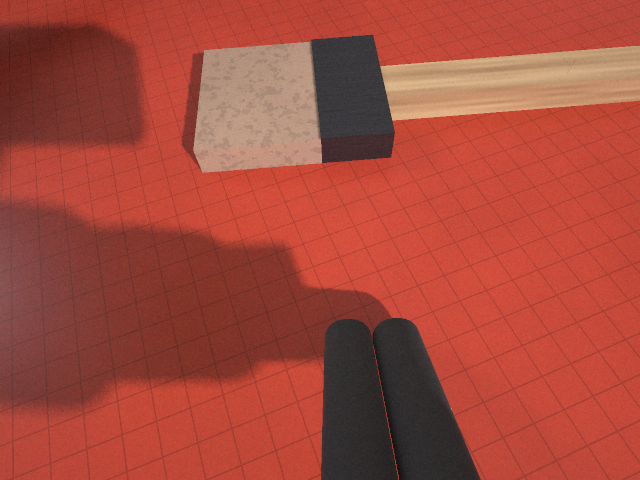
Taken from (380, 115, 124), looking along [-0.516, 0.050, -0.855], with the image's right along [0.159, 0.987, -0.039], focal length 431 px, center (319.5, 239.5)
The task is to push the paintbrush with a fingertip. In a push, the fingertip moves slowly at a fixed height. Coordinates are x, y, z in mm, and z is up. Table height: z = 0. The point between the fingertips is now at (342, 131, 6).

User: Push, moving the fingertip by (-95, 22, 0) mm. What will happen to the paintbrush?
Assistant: It slides along with almost no turn.

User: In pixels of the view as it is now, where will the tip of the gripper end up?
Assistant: (373, 95)

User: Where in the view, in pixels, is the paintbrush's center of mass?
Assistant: (373, 93)

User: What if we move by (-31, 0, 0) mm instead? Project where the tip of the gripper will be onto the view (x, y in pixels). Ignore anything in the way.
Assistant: (349, 241)

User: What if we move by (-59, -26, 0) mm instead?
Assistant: (259, 184)

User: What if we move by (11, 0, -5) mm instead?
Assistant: (380, 379)
